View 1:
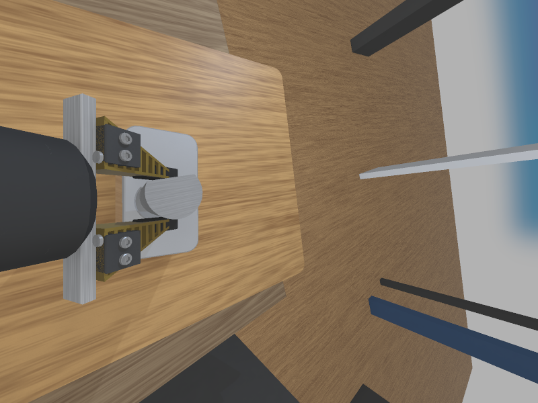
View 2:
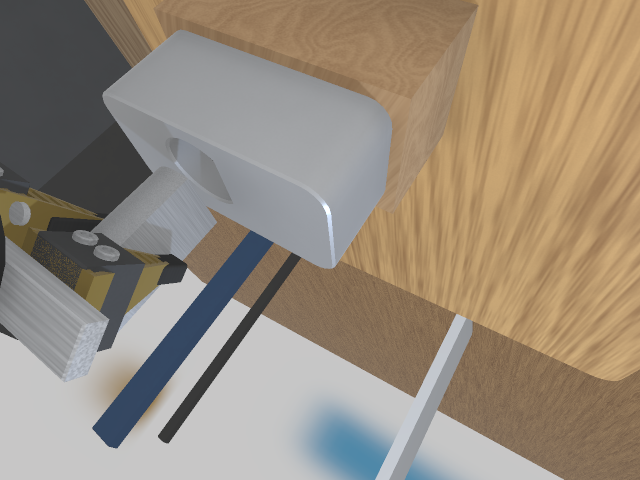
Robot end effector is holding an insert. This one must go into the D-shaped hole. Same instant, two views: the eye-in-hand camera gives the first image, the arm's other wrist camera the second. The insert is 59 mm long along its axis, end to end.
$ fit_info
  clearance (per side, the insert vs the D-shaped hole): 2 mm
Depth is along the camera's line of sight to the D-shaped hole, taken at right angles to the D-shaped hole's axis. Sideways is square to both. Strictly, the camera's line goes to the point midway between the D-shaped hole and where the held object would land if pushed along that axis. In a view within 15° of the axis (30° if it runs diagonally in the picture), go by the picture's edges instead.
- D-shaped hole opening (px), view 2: [202, 173]
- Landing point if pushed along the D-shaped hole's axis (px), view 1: [158, 197]
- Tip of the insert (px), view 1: [161, 196]

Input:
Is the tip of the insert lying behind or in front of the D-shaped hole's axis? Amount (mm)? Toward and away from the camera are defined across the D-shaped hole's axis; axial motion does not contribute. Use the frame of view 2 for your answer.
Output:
In front, 2.3 mm

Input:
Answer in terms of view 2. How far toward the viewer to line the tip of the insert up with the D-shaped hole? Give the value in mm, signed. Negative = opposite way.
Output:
-2.3

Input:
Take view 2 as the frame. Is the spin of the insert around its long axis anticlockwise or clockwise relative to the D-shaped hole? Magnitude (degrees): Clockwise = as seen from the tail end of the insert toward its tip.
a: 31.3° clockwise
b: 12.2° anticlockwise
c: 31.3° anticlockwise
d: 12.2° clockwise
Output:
b

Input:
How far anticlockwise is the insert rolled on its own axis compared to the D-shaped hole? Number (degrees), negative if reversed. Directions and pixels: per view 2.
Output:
12.2
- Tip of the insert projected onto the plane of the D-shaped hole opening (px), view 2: [208, 175]
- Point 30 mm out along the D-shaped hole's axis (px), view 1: [166, 200]
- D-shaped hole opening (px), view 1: [159, 201]
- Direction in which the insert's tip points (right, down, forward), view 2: [0.54, -0.74, 0.41]

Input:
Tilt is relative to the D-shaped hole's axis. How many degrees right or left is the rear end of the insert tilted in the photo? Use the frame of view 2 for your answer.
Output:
1.6° left.

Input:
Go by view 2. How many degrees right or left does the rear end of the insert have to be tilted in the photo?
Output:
1.6° right.

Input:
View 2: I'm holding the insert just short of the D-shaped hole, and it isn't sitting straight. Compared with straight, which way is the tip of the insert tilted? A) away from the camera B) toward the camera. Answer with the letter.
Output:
A
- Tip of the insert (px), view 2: [189, 196]
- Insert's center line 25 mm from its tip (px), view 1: [166, 195]
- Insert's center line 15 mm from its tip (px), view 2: [161, 224]
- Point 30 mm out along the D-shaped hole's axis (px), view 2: [149, 230]
